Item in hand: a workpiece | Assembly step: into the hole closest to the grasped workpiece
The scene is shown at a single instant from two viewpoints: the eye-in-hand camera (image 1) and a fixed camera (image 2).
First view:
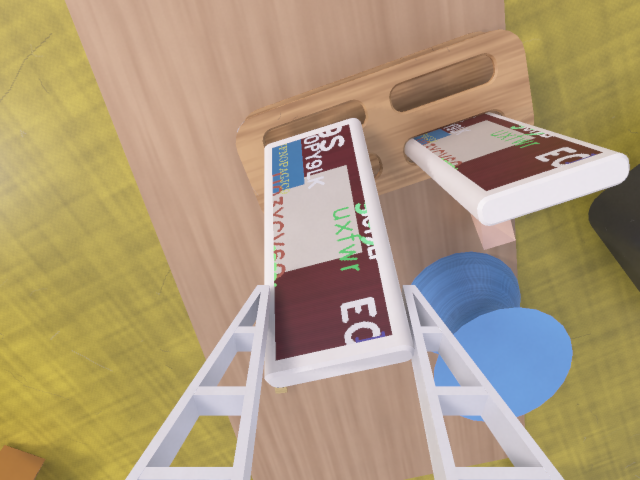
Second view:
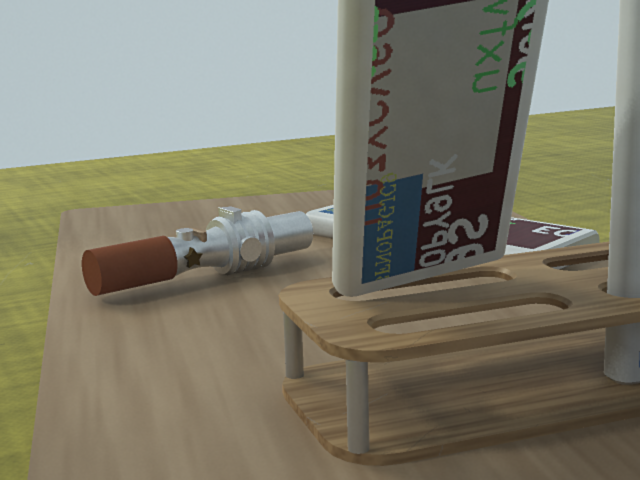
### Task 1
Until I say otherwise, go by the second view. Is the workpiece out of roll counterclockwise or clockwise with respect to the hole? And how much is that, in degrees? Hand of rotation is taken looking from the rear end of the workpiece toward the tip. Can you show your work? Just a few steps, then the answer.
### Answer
Across its tip, its midline runs from [338, 288] to [496, 248]
Matched to the hole, that would run from [338, 288] to [497, 249]
So it's rolled about 1° counterclockwise
Answer: counterclockwise, 1°

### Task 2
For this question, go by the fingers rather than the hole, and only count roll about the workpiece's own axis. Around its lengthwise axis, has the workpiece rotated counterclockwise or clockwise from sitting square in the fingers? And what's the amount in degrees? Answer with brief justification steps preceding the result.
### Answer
Across its tip, its midline runs from [338, 288] to [496, 248]
Square in the fingers, that would run from [332, 270] to [505, 265]
So it's rolled about 17° counterclockwise
Answer: counterclockwise, 17°

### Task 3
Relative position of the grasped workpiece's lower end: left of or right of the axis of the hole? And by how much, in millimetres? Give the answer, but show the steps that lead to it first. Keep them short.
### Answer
Tip at [419, 268], hole at [424, 282]
Gap along the axis ≈ 5.1 mm
Pushed straight in, it lands at [419, 286]
Its miss has a component of 4.7 px left
Scale that way ≈ 3.75 px/mm
Offset = 4.7 / 3.75 = 1.3 mm
Answer: left, 1.3 mm

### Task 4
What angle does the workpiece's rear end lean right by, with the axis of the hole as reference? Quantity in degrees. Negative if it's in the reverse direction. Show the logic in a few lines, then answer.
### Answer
Tip at [419, 268]
50 mm back along its center line: [435, 109]
If it were straight, that would be at [418, 78]
The difference has a component of 16.1 px right
At about 4.14 px/mm, that's 16.1 / 4.14 = 3.9 mm
Its rear end leans asin(3.9 / 50) = 4° that way, so its tip points left
Answer: +4

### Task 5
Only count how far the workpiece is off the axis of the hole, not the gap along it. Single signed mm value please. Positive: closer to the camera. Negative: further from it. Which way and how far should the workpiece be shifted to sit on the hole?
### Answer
-3.5

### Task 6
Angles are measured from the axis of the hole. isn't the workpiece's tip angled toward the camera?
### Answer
no

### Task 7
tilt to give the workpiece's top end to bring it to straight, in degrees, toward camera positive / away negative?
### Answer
-26°
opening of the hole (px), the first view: [315, 129]
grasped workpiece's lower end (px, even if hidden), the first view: [312, 138]
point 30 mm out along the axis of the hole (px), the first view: [318, 140]
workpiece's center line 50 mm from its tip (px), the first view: [320, 212]
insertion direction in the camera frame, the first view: [-0.06, -0.39, 0.92]
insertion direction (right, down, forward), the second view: [0.03, 0.97, 0.24]
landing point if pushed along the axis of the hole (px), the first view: [312, 136]

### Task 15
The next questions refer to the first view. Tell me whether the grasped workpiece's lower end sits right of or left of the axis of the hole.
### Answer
left

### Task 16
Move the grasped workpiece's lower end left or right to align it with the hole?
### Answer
right
